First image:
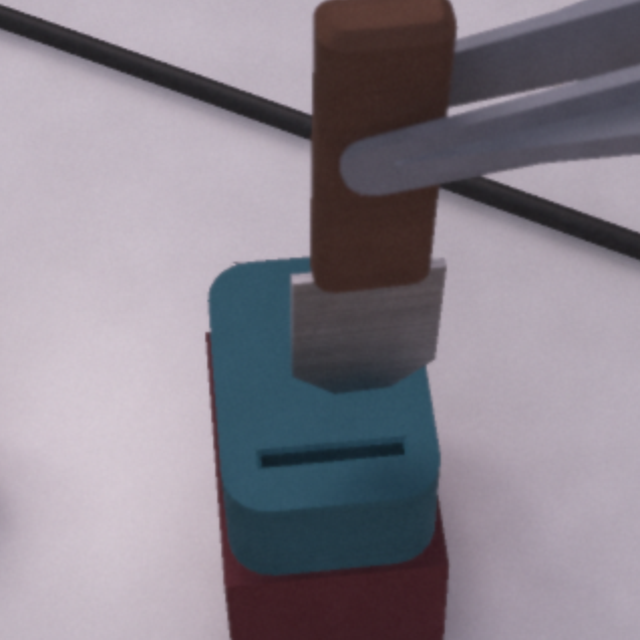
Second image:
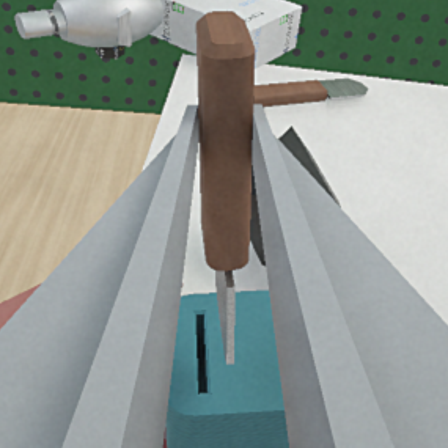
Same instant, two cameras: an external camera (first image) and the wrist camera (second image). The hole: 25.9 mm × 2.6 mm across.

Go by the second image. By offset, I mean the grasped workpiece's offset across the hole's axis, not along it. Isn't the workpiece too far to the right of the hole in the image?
Yes

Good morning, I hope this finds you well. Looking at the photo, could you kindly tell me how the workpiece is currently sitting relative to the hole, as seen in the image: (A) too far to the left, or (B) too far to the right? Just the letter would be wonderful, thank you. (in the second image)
B

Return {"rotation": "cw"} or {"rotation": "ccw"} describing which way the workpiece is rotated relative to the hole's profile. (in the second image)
{"rotation": "ccw"}

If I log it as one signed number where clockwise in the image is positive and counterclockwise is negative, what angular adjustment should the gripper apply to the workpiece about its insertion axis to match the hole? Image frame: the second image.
3°

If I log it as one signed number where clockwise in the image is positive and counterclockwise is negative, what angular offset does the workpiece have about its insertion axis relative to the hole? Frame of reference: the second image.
-3°

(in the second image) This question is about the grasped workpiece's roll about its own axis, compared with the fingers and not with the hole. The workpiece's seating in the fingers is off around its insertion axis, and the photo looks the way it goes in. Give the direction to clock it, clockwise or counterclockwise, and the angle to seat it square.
clockwise, 7°

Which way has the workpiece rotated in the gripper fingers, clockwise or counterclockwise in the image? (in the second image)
Counterclockwise

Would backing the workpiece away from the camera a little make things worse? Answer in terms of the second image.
No

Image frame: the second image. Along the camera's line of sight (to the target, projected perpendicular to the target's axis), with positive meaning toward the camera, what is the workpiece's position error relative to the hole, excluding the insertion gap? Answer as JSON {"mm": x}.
{"mm": 5.5}

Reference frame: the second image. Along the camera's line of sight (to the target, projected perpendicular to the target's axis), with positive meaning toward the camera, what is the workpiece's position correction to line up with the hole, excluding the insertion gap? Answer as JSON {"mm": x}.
{"mm": -5.5}
